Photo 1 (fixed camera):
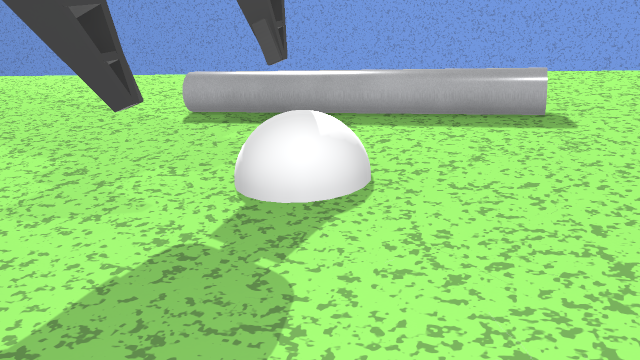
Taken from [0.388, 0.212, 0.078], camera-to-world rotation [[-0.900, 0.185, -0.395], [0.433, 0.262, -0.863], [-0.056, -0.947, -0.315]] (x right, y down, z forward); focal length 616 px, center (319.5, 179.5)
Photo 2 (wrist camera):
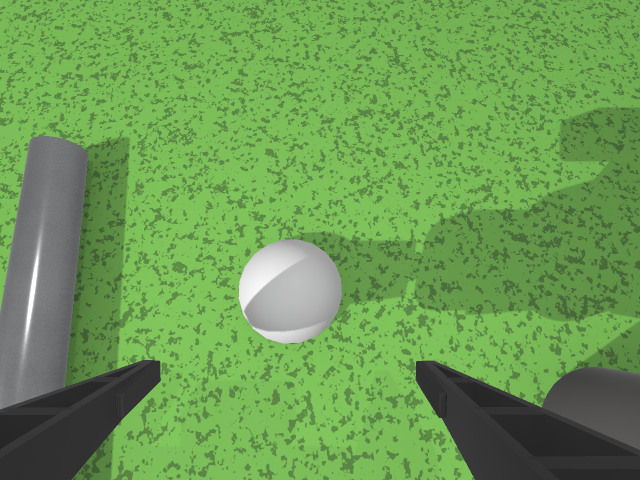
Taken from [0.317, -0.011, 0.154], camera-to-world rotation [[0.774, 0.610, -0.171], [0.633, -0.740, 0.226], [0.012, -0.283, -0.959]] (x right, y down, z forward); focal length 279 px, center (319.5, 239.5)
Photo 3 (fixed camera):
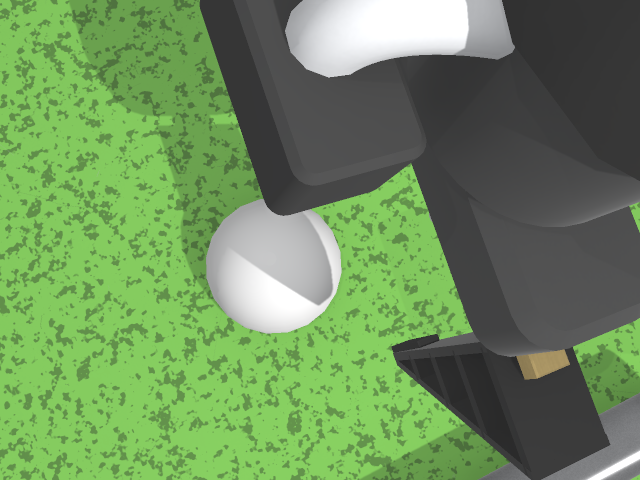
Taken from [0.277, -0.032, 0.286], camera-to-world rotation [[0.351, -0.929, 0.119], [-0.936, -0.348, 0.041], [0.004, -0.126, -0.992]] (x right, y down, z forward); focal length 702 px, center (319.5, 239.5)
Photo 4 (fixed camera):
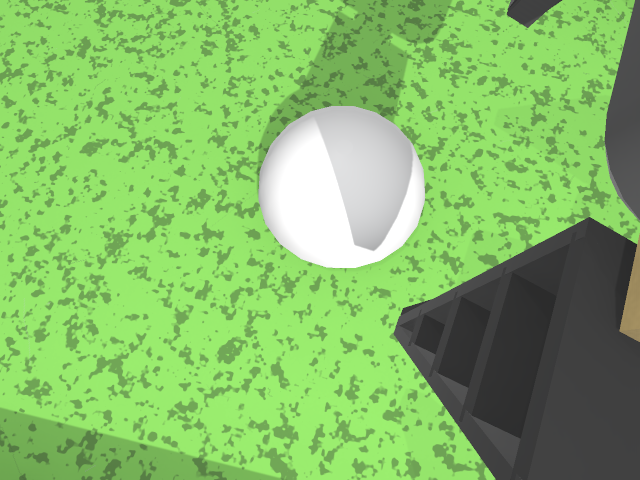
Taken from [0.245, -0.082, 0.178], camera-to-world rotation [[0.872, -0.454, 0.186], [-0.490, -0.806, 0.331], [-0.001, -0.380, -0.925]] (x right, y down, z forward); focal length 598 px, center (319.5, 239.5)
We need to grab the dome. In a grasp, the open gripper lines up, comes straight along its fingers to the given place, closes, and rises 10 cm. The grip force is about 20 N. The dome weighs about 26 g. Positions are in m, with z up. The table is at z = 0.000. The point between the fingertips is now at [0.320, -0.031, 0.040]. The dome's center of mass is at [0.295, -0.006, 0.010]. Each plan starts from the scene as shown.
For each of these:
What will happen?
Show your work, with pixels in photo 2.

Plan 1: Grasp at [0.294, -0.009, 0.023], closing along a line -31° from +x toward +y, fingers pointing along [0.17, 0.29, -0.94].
Open fingertips: [251, 198] and [314, 393]
Their height above the table: 0.023 m
Way in: clear.
The fingers overlap it by 0.005 m from their tips.
They meet a corner or a slope.
That's too steep for friction to hold.
Answer: It slips out of the fingers as they lift.

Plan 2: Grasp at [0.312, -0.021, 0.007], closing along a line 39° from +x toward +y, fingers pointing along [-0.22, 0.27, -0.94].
Open fingertips: [200, 333] and [390, 333]
Their height above the table: 0.007 m
Way in: clear.
The fingers overlap it by 0.009 m from their tips.
They only catch its edge, so the first finger pushes it aside.
Answer: A finger catches its edge, and pushes it aside.
